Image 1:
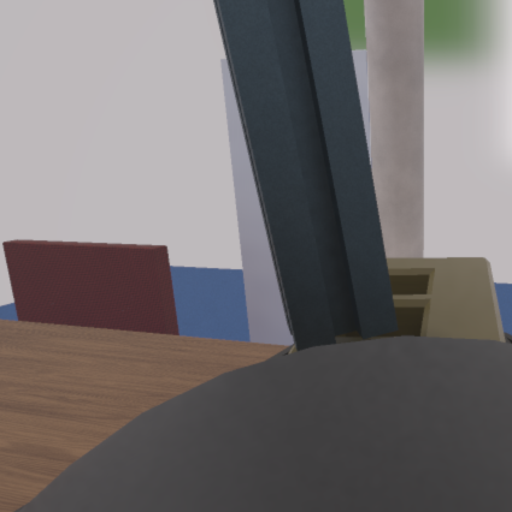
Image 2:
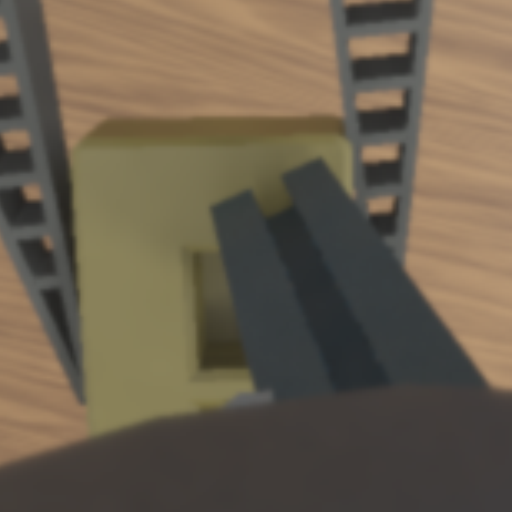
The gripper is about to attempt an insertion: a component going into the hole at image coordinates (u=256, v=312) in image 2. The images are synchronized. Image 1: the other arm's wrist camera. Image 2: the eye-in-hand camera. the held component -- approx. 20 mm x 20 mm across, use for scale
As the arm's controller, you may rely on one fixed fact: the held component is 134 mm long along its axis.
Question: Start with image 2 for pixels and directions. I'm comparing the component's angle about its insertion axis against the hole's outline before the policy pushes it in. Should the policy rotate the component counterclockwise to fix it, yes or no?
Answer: No.
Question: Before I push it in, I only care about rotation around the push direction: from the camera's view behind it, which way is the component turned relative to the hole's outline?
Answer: Counterclockwise
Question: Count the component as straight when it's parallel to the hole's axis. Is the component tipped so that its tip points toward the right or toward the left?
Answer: Its tip points toward the left.
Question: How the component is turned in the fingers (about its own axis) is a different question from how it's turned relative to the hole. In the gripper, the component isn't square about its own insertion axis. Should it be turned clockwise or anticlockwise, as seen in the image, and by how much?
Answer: clockwise, 21°
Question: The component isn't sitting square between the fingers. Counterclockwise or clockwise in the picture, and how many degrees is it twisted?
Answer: Counterclockwise, 21°
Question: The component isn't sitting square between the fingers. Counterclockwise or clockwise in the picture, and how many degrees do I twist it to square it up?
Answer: Clockwise, 21°
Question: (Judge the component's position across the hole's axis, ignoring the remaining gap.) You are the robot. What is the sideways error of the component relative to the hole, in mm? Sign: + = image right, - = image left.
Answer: +6 mm
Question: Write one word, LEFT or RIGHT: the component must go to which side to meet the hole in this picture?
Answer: LEFT
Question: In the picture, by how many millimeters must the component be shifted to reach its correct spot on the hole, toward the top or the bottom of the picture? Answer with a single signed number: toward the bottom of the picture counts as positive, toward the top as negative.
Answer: +14 mm
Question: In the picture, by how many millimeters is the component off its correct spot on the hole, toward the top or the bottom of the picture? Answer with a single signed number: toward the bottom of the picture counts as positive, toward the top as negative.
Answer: -14 mm
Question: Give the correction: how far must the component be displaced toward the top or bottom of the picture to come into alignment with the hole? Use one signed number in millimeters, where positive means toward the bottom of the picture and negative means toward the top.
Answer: +14 mm
